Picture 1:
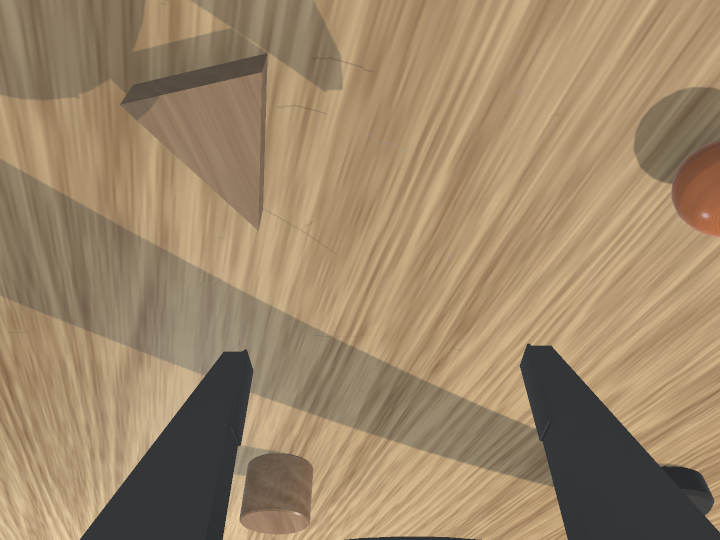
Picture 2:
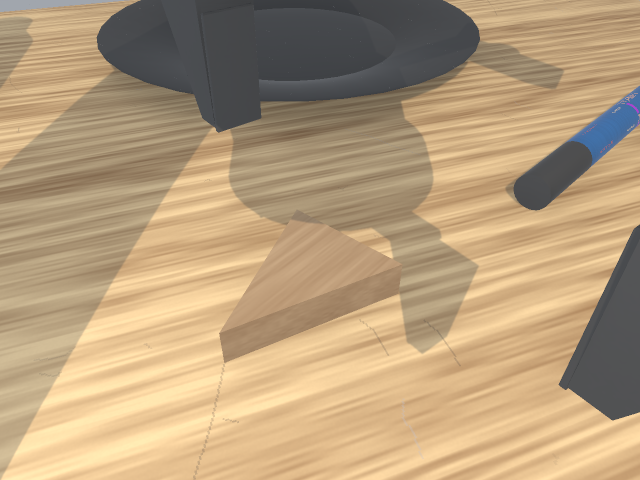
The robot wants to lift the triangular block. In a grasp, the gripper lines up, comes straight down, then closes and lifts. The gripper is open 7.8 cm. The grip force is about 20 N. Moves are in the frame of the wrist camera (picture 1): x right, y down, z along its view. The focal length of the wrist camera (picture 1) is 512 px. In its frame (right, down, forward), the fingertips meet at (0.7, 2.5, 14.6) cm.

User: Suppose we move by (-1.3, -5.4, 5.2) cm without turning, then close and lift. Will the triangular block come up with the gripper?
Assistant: No.

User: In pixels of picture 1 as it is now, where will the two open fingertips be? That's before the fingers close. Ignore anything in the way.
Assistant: (246, 197) and (447, 192)

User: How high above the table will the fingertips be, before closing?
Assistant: 0.6 cm

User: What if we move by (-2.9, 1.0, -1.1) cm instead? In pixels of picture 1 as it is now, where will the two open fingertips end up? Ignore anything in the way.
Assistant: (132, 404) and (425, 399)

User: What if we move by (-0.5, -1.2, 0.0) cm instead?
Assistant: (234, 319) and (506, 313)

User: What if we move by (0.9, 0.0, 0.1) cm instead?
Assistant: (283, 358) and (553, 353)

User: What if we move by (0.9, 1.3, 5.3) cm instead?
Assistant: (302, 369) and (502, 365)

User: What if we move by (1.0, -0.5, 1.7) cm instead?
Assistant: (292, 335) and (537, 330)

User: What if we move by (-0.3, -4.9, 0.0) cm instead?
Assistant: (238, 188) and (511, 181)

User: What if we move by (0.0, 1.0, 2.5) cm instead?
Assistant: (266, 376) and (499, 371)

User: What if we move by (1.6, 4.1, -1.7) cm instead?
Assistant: (299, 533) and (609, 529)
